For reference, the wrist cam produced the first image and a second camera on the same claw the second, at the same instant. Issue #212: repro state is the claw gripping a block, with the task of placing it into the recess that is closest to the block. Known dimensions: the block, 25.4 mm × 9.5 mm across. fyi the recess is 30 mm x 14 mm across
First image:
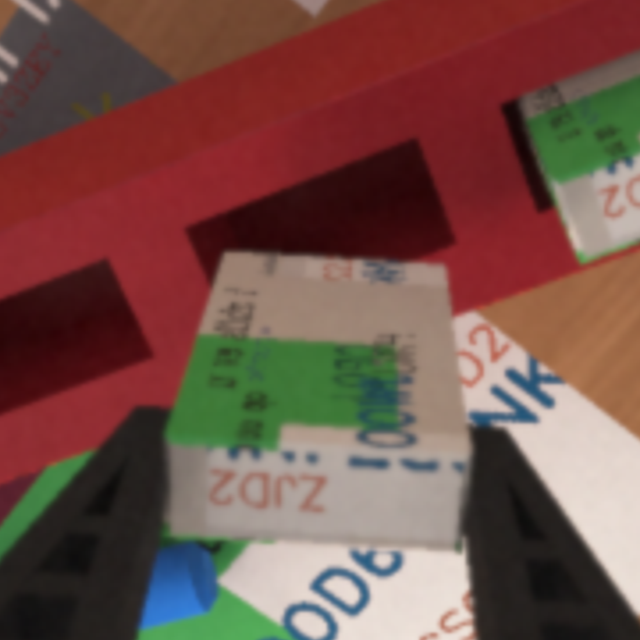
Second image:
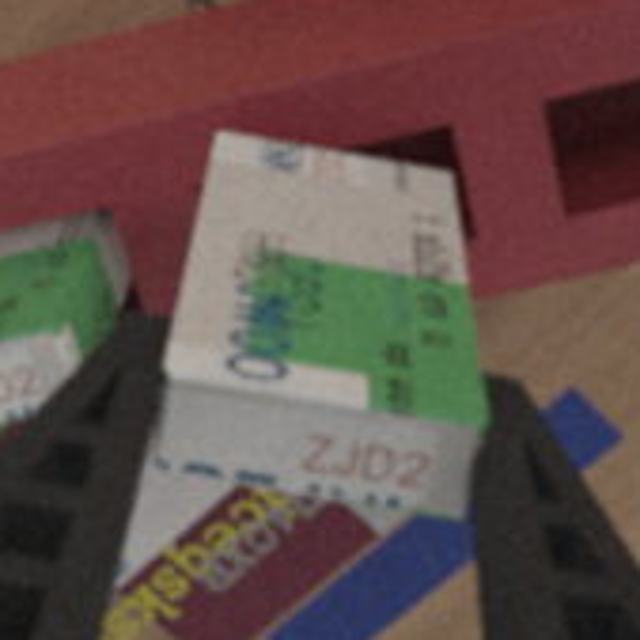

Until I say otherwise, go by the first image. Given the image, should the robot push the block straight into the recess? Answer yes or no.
No. Swing the block's tail end 2° away from the camera, pivoting on its tip. Turn it 25° counterclockwise, as seen from its tail end. Shift the block 1.8 mm left and 4.8 mm toward the camera. Then slide it straight in.
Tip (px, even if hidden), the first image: (332, 296)
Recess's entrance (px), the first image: (320, 235)
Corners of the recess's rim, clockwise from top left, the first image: (183, 227), (417, 136), (457, 244), (229, 329)
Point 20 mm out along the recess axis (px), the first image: (316, 291)
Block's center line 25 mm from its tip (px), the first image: (326, 369)
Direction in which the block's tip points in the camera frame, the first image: [0.03, -0.41, 0.91]
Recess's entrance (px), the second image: (337, 212)
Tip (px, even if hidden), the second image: (327, 191)
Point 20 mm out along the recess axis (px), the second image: (333, 276)
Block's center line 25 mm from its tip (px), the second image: (323, 285)
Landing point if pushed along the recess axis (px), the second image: (328, 169)
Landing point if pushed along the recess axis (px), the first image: (333, 274)
